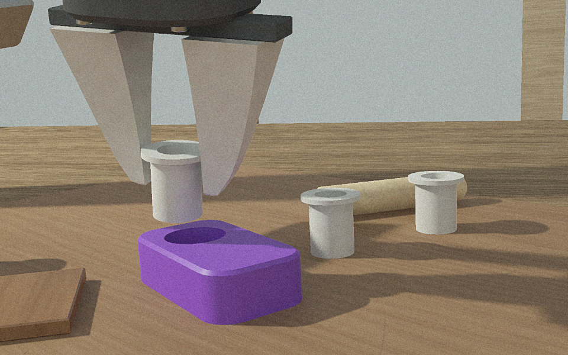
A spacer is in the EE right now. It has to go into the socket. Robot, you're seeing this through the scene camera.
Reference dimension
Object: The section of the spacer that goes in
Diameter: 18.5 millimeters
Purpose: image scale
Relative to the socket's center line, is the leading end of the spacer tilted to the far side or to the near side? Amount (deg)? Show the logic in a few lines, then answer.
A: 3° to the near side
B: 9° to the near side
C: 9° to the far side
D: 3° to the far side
If it were straight, the spacer would be seen about 77° from end-on
It's seen about 68° from end-on
Its top leans 77 - 68 = 9° to the near side, so its leading end points to the far side
Answer: C

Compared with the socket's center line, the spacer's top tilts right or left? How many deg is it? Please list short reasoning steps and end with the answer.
Leading end at (177, 213)
20 mm back along its center line: (176, 162)
If it were straight, that would be at (173, 161)
The difference has a component of 2.3 px right
At about 2.74 px/mm, that's 2.3 / 2.74 = 0.8 mm
Its top leans asin(0.8 / 20) = 2° that way, so its leading end points left
Answer: right, 2°

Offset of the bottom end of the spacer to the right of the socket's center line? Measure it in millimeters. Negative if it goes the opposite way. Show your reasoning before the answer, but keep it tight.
Leading end at (177, 213), socket at (195, 235)
Gap along the axis ≈ 9.0 mm
Pushed straight in, it lands at (179, 236)
Its miss has a component of 15.4 px left
Scale that way ≈ 2.66 px/mm
Offset = 15.4 / 2.66 = 5.8 mm
Answer: -5.8
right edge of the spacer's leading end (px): (202, 212)
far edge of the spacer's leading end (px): (177, 204)
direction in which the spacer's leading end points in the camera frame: [-0.02, 0.95, 0.32]
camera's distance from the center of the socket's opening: 25.8 cm
